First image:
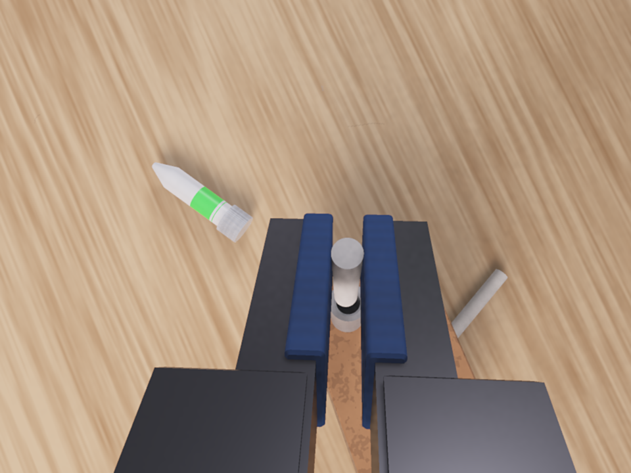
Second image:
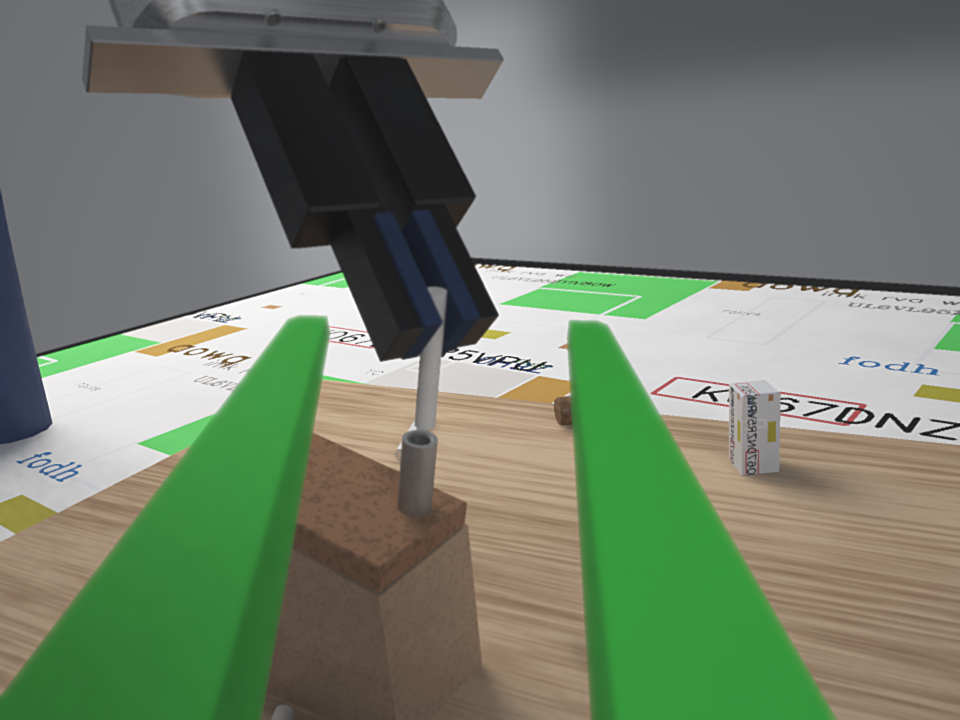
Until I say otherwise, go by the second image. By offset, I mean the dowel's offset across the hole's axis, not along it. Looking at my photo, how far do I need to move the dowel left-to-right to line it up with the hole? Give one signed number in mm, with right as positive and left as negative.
-1.1 mm
